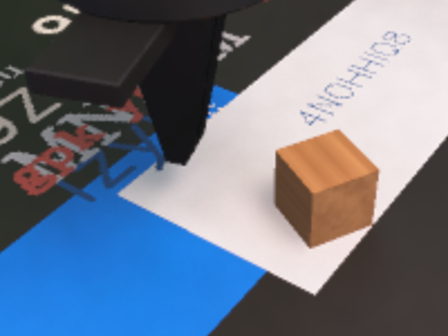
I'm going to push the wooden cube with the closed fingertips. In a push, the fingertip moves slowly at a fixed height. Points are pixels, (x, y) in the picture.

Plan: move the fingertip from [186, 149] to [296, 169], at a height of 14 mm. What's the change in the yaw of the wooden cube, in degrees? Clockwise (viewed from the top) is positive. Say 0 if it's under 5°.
0

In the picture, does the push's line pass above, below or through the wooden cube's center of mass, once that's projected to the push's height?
Through it

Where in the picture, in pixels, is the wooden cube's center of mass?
[324, 188]
